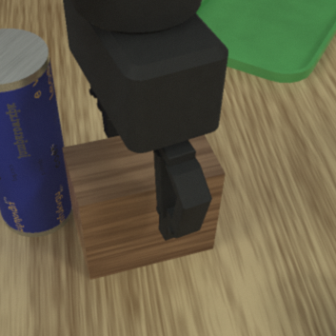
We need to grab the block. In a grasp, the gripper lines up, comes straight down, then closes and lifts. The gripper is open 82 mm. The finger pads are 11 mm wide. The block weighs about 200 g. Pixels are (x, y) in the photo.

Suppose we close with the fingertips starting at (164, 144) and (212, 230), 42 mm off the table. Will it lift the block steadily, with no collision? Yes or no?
Yes
